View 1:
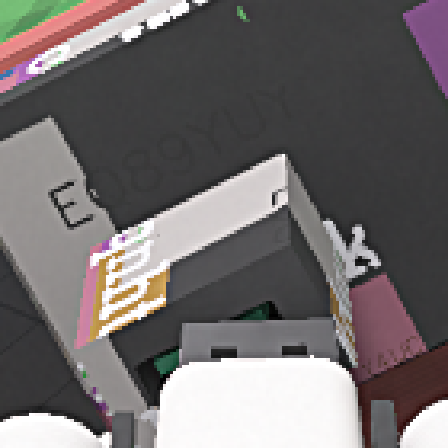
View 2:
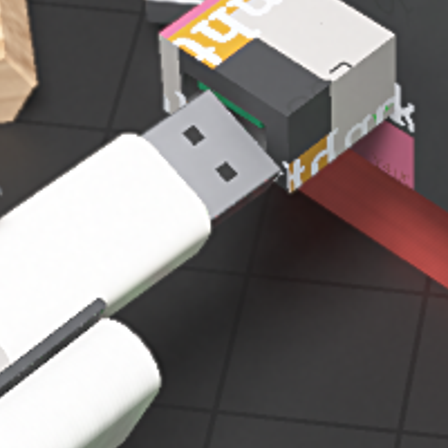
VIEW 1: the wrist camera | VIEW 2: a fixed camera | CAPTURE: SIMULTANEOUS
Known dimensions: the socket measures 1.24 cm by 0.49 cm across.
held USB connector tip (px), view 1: (259, 347)
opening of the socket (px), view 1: (216, 357)
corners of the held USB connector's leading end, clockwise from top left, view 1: (181, 322), (335, 316), (337, 372), (183, 377)
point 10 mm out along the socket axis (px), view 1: (215, 428)
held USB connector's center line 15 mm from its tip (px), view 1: (259, 440)
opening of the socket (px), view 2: (224, 113)
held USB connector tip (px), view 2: (239, 138)
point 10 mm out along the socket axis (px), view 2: (159, 162)
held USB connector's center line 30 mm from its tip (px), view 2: (41, 278)
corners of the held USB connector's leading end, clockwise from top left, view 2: (209, 87), (283, 169), (268, 188), (196, 107)
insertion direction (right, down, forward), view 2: [0.65, -0.55, 0.52]
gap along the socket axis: 1.7 mm
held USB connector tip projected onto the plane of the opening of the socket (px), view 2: (250, 129)
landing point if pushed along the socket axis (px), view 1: (259, 336)
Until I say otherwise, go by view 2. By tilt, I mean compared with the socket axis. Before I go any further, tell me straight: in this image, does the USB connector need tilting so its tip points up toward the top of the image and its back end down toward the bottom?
Yes
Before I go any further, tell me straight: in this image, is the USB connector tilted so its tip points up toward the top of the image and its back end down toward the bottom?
No
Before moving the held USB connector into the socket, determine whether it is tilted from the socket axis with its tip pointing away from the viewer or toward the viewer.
away
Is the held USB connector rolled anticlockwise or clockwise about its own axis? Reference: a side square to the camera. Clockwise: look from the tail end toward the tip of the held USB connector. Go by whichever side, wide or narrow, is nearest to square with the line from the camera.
anticlockwise
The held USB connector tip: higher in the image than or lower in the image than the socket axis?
lower
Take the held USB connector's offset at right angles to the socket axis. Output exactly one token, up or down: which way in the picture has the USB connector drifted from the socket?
down
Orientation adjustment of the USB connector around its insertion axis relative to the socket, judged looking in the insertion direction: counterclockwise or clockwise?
counterclockwise
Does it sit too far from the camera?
No.
